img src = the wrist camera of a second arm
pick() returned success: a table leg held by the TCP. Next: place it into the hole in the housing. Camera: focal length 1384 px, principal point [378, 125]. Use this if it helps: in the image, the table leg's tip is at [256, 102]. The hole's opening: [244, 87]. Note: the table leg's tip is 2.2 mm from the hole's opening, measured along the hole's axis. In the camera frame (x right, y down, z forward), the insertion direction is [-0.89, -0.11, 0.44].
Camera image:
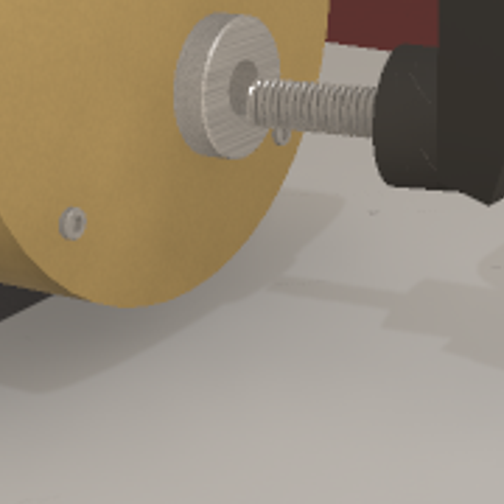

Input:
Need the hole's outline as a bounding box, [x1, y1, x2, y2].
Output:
[228, 59, 259, 116]

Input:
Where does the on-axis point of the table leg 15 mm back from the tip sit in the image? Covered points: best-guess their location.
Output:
[345, 110]

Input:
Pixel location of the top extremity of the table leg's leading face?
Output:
[259, 77]

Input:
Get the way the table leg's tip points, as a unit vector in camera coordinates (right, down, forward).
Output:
[-0.93, -0.09, 0.36]

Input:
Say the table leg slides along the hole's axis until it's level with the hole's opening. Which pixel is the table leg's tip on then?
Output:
[245, 100]

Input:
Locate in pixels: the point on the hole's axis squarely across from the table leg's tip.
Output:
[256, 89]

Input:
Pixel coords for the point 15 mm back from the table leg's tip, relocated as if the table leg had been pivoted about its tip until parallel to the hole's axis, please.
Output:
[341, 112]

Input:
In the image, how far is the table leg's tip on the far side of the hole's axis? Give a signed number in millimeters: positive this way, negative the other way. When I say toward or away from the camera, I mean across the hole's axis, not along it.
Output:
0.6

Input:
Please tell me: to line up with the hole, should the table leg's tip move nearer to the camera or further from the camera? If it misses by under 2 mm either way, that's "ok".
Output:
ok

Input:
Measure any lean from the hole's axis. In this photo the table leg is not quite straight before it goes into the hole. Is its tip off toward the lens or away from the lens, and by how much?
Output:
Toward the lens, 5°

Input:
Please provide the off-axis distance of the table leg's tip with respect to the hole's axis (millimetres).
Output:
2.0 mm
